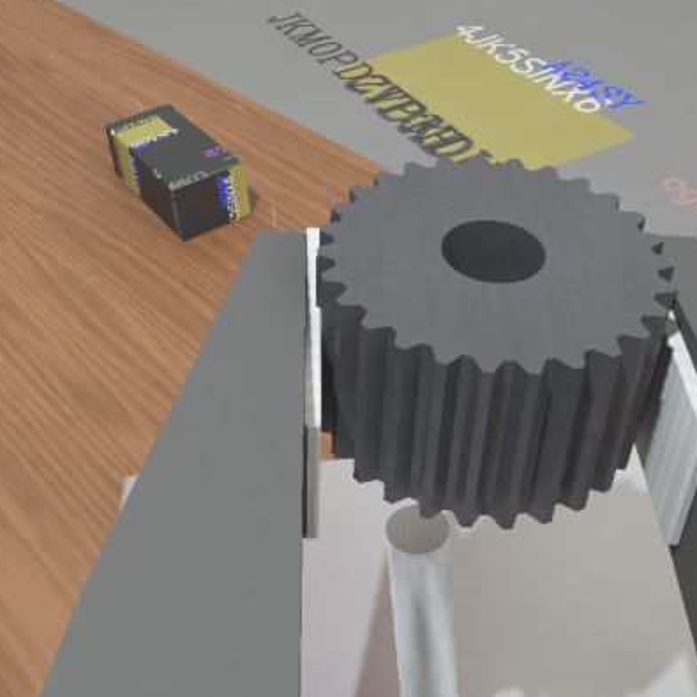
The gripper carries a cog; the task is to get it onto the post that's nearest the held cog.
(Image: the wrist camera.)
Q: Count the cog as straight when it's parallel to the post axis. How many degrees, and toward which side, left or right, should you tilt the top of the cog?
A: 6 degrees, left
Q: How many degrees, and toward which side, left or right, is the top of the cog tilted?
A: 6 degrees, right
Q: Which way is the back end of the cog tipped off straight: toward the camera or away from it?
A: The back end is tipped toward the camera.
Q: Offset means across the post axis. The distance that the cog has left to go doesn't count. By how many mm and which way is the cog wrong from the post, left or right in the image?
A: 6.9 mm right
